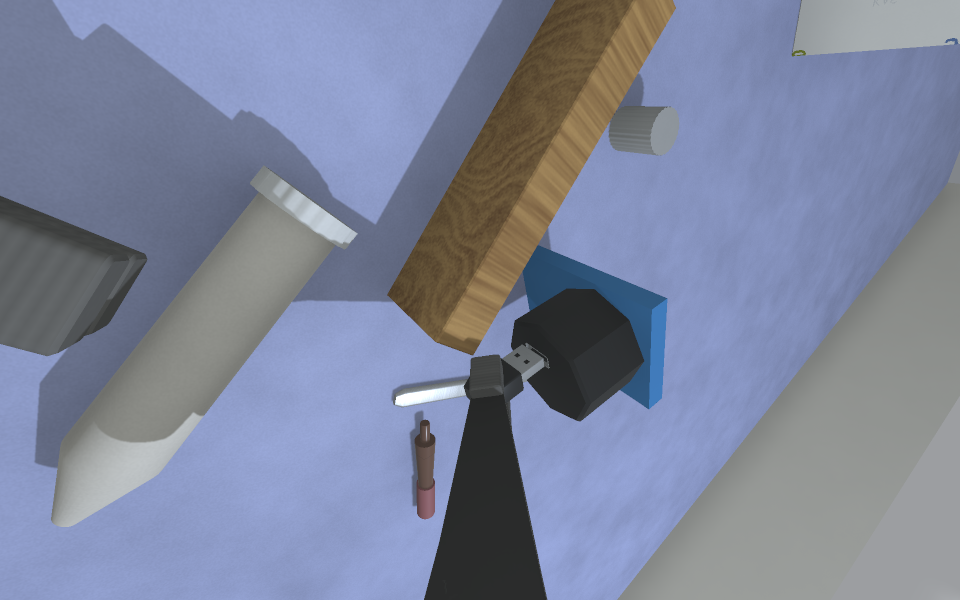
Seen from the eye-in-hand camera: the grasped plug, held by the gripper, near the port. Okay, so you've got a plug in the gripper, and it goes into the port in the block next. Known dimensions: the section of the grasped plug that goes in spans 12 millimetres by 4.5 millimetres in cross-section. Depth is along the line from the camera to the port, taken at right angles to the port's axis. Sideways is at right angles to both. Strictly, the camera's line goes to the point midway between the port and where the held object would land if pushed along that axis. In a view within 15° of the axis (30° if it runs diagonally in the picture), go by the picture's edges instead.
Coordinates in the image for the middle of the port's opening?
(537, 355)

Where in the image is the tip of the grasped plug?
(533, 354)

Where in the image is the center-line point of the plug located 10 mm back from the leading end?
(514, 368)

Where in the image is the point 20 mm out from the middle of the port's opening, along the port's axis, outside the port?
(496, 382)

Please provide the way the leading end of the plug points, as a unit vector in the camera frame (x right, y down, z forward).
[0.77, -0.46, 0.44]

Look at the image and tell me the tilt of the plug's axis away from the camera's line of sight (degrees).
64 degrees

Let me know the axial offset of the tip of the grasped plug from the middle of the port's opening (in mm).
2.0 mm

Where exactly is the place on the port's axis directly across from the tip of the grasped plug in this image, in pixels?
(533, 357)

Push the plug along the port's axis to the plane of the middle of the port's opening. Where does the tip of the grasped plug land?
(537, 352)

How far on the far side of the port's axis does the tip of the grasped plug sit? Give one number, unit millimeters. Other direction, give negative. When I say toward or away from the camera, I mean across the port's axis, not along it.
-1.6

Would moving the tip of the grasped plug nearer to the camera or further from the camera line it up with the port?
further

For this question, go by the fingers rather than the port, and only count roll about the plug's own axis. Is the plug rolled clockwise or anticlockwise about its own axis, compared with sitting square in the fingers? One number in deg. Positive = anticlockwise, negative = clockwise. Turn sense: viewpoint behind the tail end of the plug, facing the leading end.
-1

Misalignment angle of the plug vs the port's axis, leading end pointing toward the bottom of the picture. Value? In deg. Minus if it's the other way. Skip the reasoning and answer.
-2
